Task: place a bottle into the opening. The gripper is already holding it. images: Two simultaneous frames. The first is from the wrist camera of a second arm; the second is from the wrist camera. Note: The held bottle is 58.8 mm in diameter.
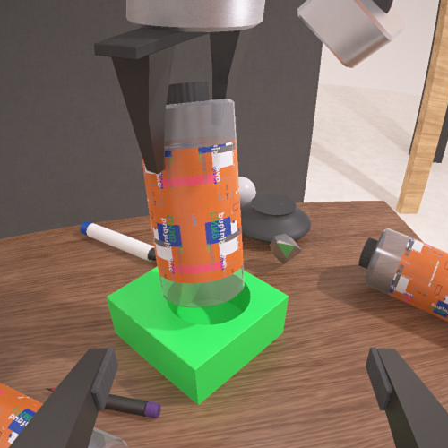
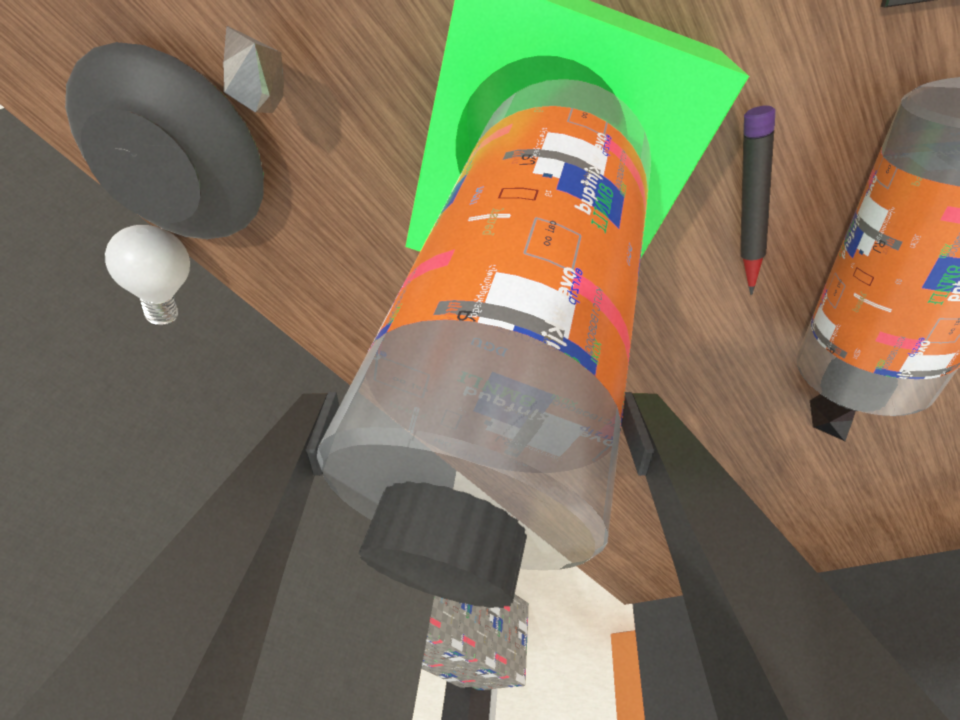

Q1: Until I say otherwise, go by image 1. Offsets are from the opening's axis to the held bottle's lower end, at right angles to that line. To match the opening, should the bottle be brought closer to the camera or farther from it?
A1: Farther
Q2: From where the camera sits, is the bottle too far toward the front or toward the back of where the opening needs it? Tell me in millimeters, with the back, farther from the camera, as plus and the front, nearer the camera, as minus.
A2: -7.3 mm
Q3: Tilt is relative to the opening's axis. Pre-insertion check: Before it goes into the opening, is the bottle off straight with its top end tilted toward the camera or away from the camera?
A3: Its top end is tilted 12.8° away from the camera.
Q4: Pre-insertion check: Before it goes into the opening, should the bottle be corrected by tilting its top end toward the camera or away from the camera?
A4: Its top end should be tilted 12.8° toward the camera.
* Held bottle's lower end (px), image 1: [203, 288]
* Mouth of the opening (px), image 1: [208, 294]
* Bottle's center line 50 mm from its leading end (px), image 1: [195, 221]
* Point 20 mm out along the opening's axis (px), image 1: [208, 273]
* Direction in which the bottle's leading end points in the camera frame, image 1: [0.05, 0.84, 0.54]
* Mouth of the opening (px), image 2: [539, 153]
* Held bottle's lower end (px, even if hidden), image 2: [562, 166]
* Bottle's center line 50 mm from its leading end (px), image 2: [533, 260]
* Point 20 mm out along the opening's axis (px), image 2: [537, 175]
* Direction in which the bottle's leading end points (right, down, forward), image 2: [0.26, -0.77, 0.58]
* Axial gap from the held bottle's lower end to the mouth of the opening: 13.1 mm
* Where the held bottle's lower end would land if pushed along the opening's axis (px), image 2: [561, 152]
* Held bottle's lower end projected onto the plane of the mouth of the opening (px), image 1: [203, 301]
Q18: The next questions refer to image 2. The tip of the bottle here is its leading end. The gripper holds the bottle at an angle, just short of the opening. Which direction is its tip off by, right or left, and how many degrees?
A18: Right, 9.6 degrees
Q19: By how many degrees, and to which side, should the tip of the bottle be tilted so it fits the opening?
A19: 9.6° to the left
